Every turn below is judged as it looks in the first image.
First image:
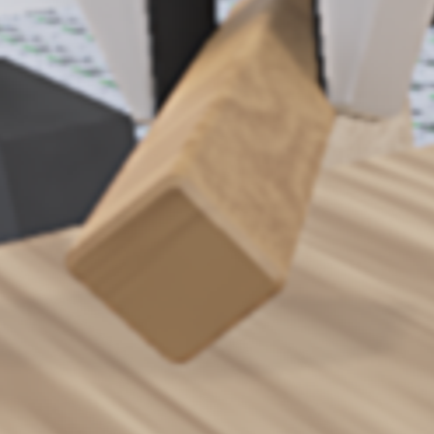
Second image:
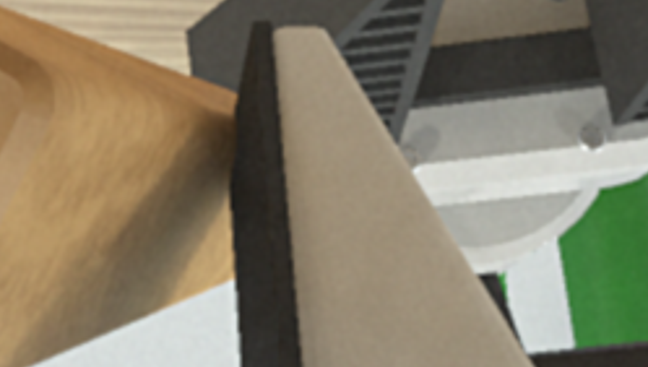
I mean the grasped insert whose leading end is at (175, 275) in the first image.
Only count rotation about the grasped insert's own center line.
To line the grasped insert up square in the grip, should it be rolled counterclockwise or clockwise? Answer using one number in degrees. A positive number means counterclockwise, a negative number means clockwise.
-28
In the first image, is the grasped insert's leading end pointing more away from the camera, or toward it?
Toward
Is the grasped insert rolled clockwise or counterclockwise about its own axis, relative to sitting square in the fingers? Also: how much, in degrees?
Counterclockwise, 28°
